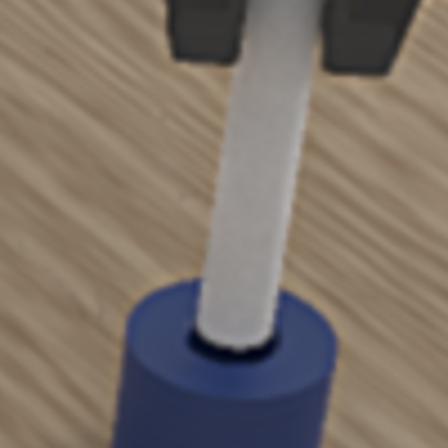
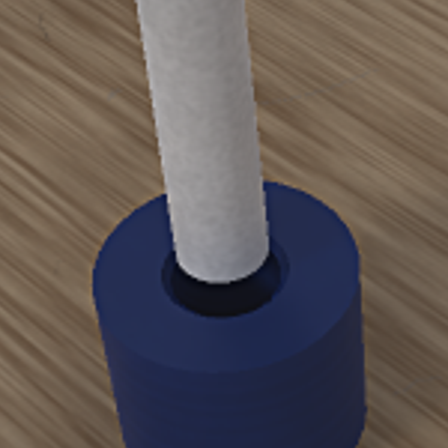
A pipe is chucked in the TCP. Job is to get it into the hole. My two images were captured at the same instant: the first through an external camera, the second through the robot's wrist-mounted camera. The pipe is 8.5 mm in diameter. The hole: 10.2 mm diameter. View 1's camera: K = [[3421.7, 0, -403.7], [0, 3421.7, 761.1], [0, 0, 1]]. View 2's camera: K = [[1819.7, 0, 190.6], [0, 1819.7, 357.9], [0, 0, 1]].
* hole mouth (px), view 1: (231, 336)
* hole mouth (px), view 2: (225, 270)
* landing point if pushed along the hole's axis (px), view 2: (224, 264)
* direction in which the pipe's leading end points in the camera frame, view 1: [0.00, 0.75, 0.66]
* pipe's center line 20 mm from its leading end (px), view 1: (257, 175)
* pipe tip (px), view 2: (222, 248)
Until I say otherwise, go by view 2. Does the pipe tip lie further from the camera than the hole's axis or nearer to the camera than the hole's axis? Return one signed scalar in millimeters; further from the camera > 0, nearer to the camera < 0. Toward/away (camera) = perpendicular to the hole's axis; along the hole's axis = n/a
0.8
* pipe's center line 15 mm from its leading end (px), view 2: (206, 124)
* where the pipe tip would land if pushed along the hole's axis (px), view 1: (231, 340)
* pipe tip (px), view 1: (234, 325)
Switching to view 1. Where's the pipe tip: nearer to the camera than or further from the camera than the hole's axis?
nearer
